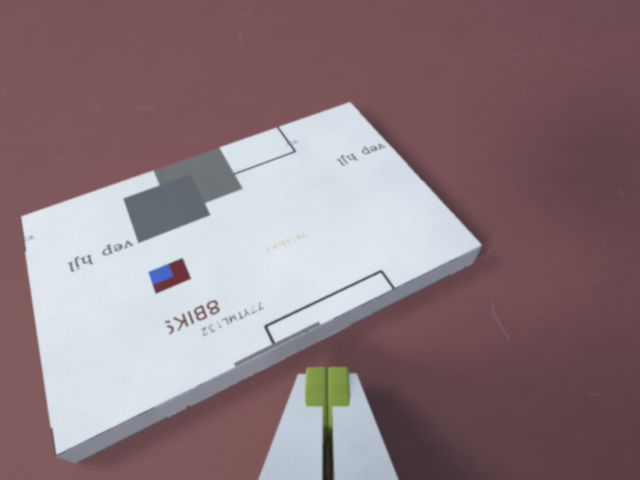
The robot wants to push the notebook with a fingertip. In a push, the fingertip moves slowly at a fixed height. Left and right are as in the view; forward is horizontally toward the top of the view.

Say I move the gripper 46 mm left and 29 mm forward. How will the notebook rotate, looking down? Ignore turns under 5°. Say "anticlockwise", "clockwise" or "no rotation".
clockwise

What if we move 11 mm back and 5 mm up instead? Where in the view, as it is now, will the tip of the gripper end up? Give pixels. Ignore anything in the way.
(327, 426)

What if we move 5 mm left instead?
(310, 391)

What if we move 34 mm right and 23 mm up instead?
(464, 363)

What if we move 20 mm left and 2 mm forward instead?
(259, 385)

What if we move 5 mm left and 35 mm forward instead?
(312, 287)

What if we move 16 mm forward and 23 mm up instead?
(326, 305)
